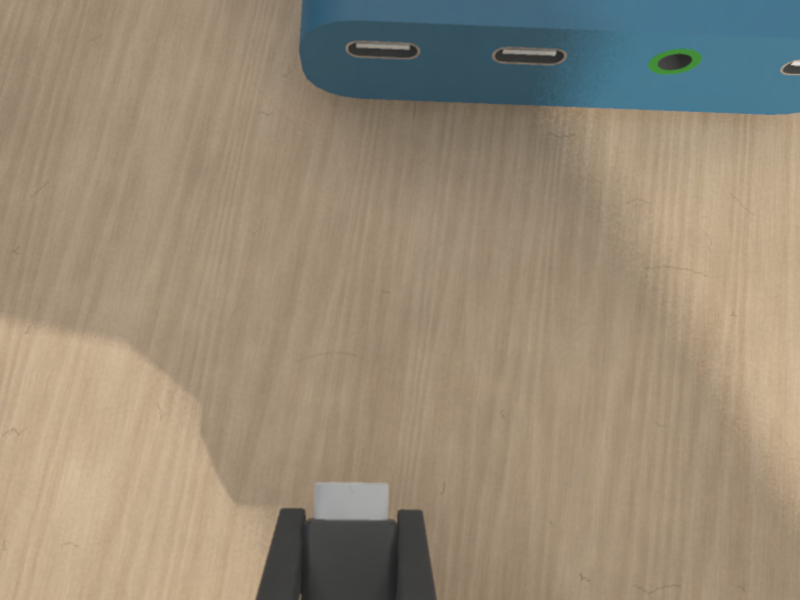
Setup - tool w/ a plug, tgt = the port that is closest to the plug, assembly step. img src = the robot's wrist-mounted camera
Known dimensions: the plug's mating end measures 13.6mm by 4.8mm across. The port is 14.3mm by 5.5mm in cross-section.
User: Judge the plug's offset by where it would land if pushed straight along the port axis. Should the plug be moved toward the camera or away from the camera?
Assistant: toward the camera

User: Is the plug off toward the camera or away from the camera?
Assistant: away from the camera

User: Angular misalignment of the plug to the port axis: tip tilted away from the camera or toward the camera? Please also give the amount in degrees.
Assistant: Toward, 0.1°

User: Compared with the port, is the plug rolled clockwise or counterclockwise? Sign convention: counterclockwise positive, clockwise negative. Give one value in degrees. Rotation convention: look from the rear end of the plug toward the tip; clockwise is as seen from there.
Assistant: 0.0

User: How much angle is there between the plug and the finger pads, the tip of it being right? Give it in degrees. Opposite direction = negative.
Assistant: 0.0

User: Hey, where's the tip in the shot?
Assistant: (351, 483)

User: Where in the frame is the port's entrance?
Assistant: (382, 50)

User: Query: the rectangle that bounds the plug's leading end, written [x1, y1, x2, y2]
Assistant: [314, 482, 388, 483]

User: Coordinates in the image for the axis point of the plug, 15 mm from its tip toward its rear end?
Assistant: (349, 568)

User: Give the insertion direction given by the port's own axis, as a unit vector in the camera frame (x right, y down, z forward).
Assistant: [0.03, -0.98, 0.21]

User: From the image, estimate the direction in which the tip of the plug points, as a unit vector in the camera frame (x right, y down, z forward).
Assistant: [0.01, -0.98, 0.21]

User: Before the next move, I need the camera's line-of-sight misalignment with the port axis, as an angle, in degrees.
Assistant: 60.1°

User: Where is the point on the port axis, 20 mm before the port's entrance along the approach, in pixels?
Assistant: (379, 141)

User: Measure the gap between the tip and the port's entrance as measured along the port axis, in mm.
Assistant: 86.4 mm

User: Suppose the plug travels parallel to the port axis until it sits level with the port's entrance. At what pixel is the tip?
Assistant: (368, 57)

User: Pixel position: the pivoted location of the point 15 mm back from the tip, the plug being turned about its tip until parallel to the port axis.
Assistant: (348, 568)
